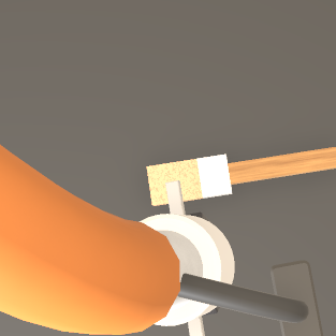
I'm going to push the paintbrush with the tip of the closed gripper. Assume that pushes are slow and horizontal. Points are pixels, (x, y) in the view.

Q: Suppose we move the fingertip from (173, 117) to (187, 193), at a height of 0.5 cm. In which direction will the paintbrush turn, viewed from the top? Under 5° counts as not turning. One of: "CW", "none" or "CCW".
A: CCW
